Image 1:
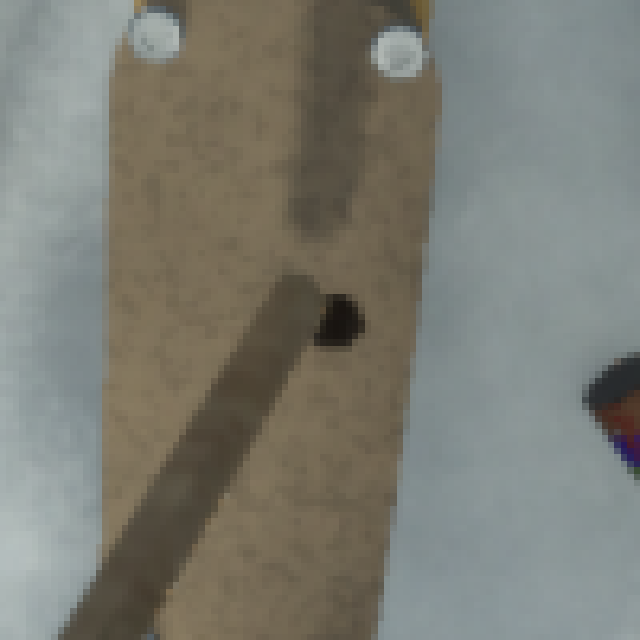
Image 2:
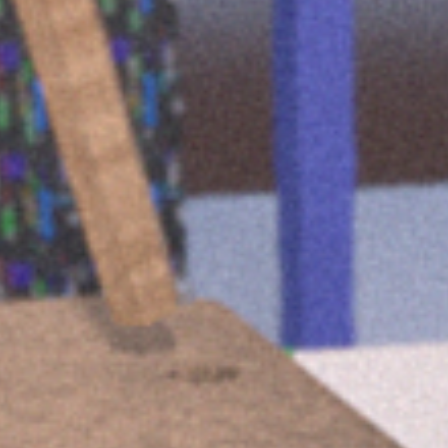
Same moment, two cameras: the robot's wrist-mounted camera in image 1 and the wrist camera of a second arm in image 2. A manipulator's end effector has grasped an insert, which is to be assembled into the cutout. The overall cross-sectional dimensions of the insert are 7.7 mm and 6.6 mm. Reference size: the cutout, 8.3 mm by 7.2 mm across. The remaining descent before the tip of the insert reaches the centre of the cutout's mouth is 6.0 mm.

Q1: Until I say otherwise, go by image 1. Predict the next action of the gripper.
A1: Swing the insert's back end 16° to the right and 10° nearer to the camera, pivoting on its tip. Roll it 12° clockwise, as seen from its back end. Move the insert 0.0041 m to the right and 0.0053 m further from the camera. Then push it straight in.
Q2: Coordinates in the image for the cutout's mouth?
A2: (334, 322)
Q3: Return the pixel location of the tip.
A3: (300, 299)
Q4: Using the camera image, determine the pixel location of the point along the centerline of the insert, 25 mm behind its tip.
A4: (231, 416)
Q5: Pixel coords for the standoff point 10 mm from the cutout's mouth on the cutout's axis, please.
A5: (335, 353)
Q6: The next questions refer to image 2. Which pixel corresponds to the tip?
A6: (147, 310)
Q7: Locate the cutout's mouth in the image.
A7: (204, 374)
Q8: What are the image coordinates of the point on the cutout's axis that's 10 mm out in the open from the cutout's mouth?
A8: (201, 277)
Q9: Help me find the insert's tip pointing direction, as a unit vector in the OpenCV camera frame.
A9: [0.22, 0.81, 0.54]
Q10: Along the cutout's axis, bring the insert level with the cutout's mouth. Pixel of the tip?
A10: (149, 366)
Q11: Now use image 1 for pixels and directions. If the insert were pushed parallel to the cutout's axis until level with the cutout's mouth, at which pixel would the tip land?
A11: (300, 281)
